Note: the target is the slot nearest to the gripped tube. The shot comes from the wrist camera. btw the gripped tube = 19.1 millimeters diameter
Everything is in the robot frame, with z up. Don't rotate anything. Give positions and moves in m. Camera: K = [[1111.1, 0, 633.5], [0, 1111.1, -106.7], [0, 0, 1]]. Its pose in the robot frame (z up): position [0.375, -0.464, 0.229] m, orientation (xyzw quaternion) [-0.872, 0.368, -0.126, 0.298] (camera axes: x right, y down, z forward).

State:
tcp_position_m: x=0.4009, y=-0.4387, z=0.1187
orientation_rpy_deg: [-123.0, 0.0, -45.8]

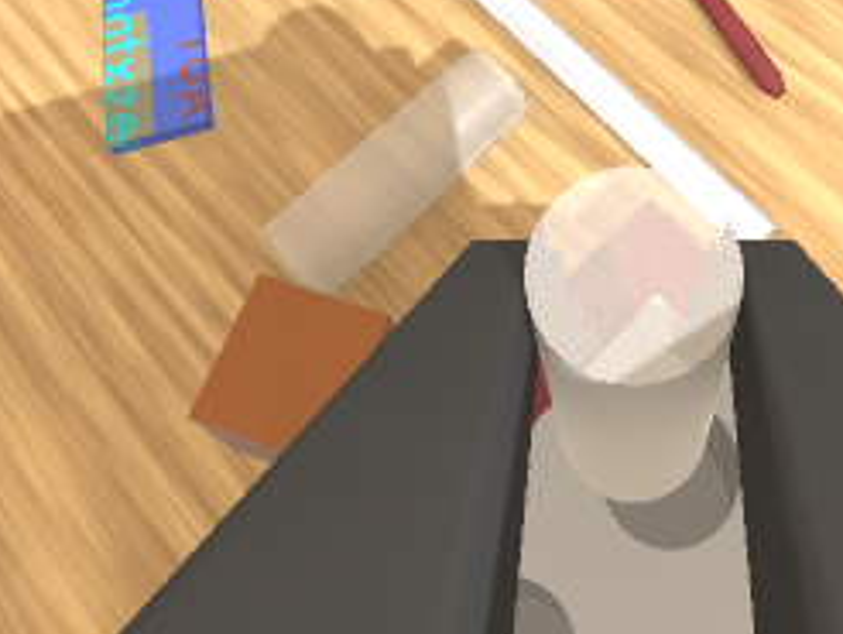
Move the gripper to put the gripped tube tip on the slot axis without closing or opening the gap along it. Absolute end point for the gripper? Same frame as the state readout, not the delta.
x=0.4028, y=-0.4439, z=0.1187
